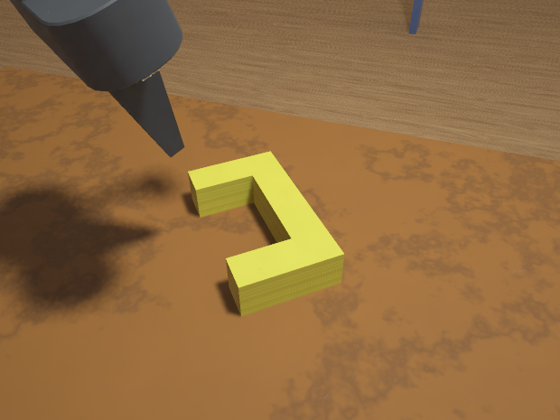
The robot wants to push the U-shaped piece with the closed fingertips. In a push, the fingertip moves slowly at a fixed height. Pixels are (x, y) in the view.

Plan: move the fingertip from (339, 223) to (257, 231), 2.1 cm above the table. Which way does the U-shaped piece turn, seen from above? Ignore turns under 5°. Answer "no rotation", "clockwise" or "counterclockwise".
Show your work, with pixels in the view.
In the view, it goes mostly left.
The center of mass is at (267, 219). Projected to the push's height, it's at (267, 214).
The push's line passes below the center of mass.
Pushing left, below the center of mass, turns it clockwise.
Answer: clockwise
